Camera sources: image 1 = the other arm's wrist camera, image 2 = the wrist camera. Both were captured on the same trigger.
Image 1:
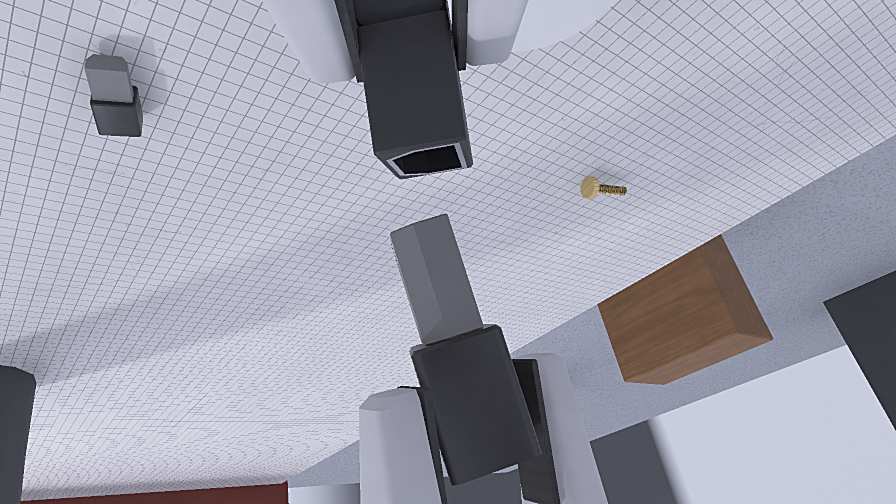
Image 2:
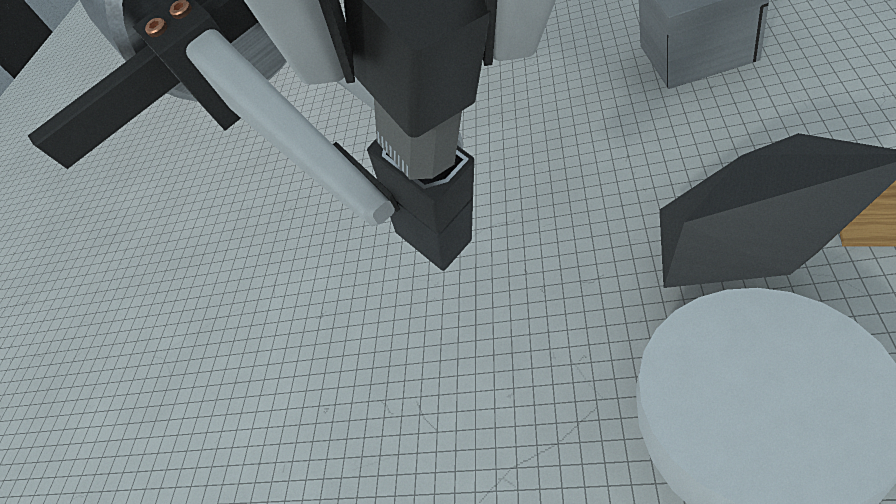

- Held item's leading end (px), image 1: [416, 229]
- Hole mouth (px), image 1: [428, 162]
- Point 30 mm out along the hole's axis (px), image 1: [458, 361]
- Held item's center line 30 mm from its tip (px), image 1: [477, 420]
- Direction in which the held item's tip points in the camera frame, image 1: [-0.30, -0.95, 0.10]
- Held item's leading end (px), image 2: [411, 149]
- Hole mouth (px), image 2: [420, 153]
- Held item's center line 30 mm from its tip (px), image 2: [414, 23]
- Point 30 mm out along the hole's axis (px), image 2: [405, 62]
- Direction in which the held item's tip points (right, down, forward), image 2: [-0.06, 0.42, 0.91]
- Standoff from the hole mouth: 9.5 mm
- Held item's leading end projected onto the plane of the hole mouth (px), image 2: [416, 171]
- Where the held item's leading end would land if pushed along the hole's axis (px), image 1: [407, 168]
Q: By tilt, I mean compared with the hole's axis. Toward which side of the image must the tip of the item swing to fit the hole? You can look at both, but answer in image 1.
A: Right
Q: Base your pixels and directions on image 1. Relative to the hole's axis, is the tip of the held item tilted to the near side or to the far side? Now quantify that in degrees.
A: Far side, 1°
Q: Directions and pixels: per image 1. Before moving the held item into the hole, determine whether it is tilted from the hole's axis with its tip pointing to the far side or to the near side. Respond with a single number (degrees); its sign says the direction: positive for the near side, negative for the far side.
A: -1
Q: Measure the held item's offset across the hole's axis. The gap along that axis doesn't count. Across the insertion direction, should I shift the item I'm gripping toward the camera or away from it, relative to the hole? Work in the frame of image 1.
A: I should shift it toward the camera.
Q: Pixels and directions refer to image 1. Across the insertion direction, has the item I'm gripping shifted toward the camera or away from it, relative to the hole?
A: It has shifted away from the camera.
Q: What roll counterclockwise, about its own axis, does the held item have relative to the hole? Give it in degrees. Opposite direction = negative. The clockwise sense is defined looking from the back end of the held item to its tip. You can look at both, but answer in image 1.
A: -11
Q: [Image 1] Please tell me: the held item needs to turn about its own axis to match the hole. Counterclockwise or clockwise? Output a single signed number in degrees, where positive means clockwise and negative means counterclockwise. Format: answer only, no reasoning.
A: -11
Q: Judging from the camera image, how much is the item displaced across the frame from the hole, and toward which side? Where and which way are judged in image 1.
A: 3.3 mm toward the left
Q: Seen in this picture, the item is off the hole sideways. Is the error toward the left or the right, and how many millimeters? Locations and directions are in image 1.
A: Toward the left, 3.3 mm
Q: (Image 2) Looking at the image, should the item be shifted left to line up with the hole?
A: No
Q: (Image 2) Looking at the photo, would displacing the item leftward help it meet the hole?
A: No
